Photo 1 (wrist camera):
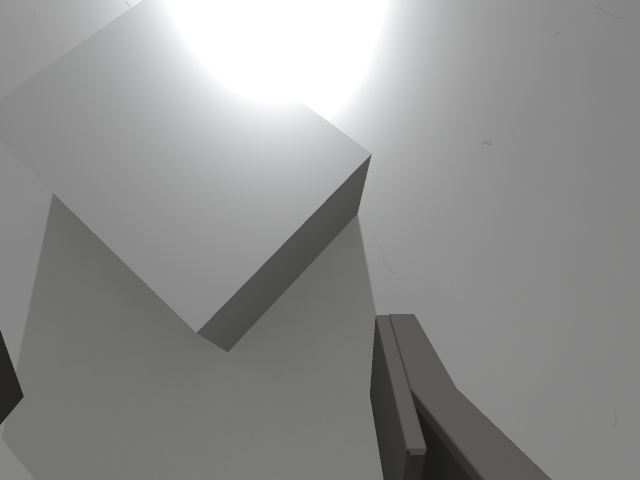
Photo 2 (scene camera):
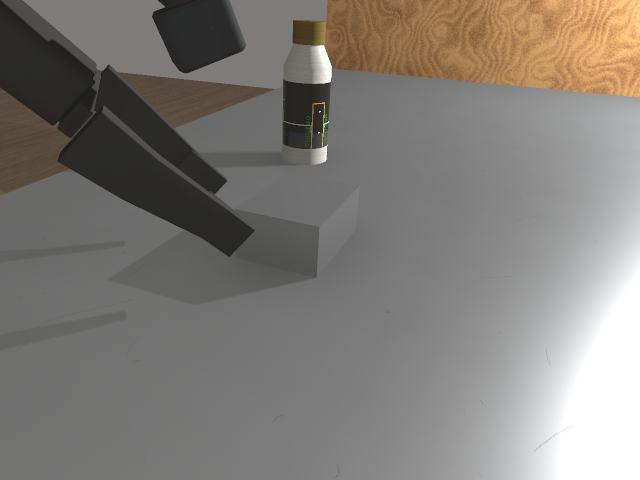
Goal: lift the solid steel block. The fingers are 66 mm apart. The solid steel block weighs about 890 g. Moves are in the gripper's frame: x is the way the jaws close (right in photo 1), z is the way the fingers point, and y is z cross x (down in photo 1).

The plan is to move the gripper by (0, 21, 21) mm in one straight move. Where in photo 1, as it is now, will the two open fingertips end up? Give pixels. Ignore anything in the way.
(91, 369) and (356, 368)

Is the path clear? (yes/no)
no

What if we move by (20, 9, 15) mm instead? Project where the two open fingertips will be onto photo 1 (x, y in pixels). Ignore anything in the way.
(155, 345) and (447, 345)

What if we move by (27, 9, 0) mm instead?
(166, 395) and (506, 394)
